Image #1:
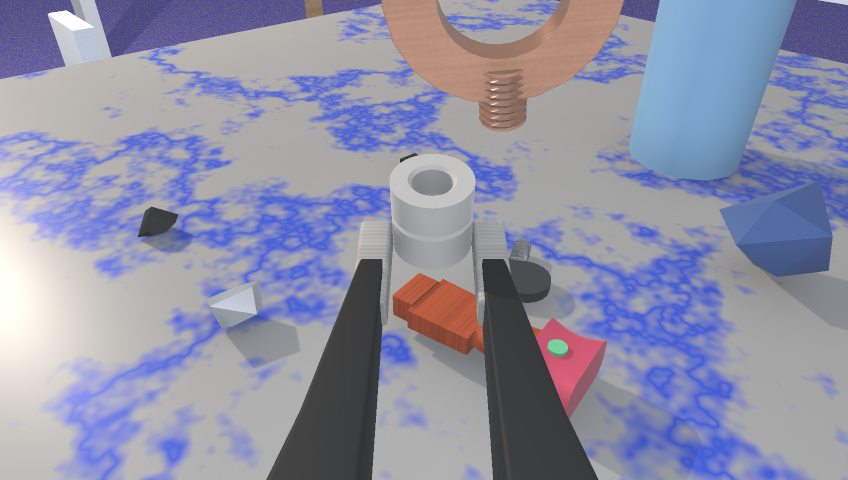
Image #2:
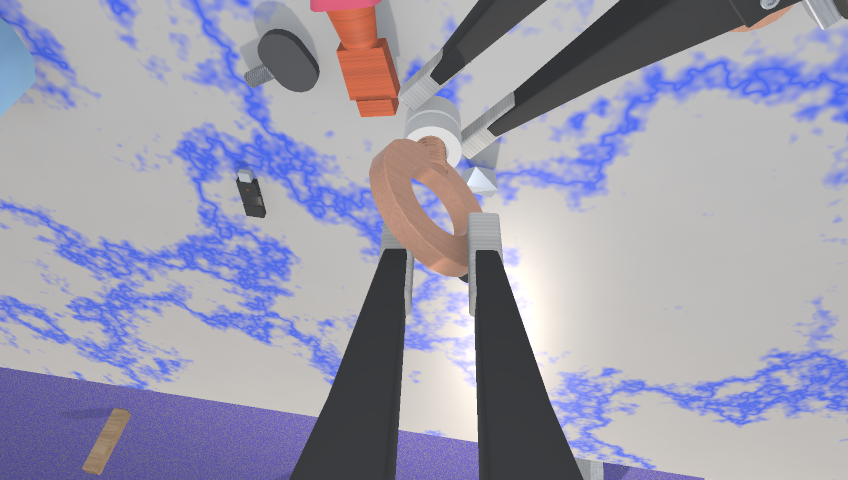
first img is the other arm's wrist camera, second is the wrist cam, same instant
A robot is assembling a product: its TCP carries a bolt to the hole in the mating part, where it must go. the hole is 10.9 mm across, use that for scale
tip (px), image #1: (502, 119)
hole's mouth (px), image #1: (432, 179)
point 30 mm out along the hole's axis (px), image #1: (432, 74)
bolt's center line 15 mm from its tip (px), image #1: (502, 51)
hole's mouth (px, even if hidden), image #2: (431, 152)
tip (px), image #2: (430, 147)
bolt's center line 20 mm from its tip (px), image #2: (432, 190)
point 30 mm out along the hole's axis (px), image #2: (429, 203)
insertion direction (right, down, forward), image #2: [0.02, -0.68, 0.74]
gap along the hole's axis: 28.0 mm
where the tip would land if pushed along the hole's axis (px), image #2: (432, 102)
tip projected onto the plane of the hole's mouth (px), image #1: (493, 218)
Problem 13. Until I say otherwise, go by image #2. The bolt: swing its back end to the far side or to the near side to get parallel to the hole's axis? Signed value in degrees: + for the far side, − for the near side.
-4
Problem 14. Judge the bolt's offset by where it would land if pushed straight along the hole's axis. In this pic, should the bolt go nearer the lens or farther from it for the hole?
Farther
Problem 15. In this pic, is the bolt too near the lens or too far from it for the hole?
Too near
